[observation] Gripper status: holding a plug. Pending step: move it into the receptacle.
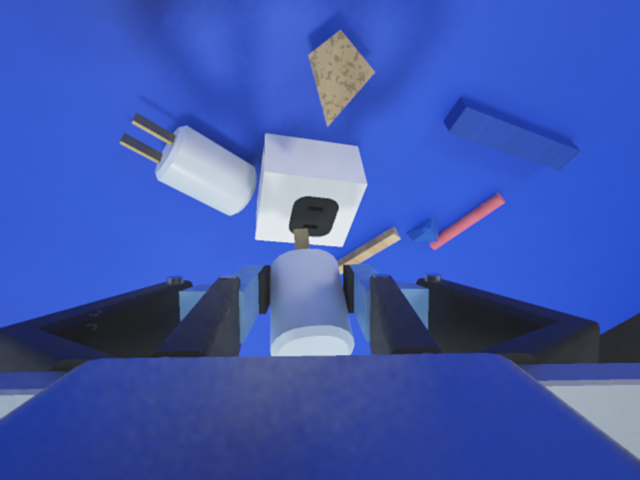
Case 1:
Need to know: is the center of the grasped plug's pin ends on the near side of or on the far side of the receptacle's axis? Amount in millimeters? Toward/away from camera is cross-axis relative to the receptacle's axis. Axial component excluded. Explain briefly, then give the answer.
Tip at (300, 240), receptacle at (313, 218)
Gap along the axis ≈ 19.3 mm
Pushed straight in, it lands at (299, 210)
Its miss has a component of 8.3 px to the near side
Scale that way ≈ 1.44 px/mm
Offset = 8.3 / 1.44 = 5.8 mm
So: 5.8 mm to the near side

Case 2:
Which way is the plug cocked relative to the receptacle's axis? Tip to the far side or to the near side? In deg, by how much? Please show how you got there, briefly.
If it were straight, the plug would be seen about 49° from end-on
It's seen about 41° from end-on
Its back end leans 49 - 41 = 8° to the near side, so its tip points to the far side
So: 8° to the far side

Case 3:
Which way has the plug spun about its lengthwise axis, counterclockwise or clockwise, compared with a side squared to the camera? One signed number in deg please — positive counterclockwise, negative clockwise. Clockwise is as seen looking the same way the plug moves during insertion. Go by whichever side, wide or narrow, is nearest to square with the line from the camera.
-3

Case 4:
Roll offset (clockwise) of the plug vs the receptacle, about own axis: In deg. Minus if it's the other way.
-12

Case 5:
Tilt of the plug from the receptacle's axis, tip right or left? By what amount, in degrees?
2° left

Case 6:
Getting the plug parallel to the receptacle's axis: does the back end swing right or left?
Left
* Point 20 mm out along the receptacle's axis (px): (316, 248)
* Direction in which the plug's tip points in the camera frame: [-0.11, -0.65, 0.75]
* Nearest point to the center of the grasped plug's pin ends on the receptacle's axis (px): (315, 247)
